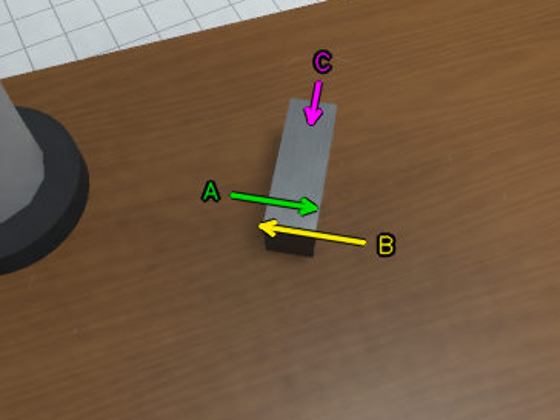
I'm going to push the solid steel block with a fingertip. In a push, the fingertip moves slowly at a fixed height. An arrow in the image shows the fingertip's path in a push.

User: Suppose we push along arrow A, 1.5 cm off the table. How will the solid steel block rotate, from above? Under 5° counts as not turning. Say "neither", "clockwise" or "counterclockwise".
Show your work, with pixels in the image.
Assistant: The push goes from (232, 195) to (314, 208).
In the image, it goes mostly right.
The center of mass is at (301, 176).
The push's line passes below the center of mass.
Pushing right, below the center of mass, turns it counterclockwise.
Answer: counterclockwise
